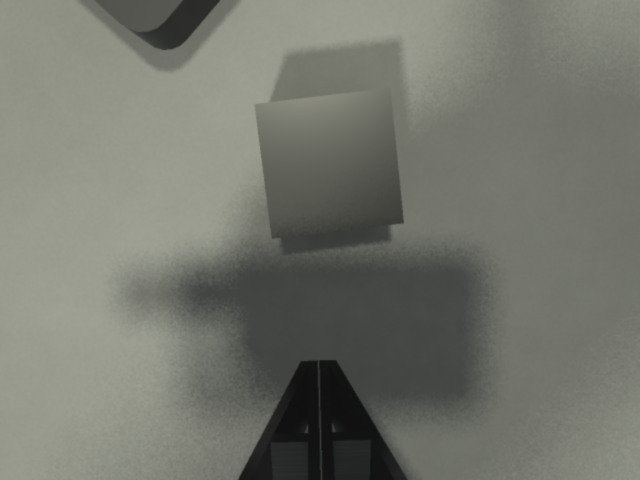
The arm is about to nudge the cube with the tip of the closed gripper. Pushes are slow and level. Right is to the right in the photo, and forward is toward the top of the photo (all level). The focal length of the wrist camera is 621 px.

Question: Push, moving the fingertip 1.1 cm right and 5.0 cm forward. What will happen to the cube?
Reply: It slides, and turns counterclockwise by about 35° (seen from above).
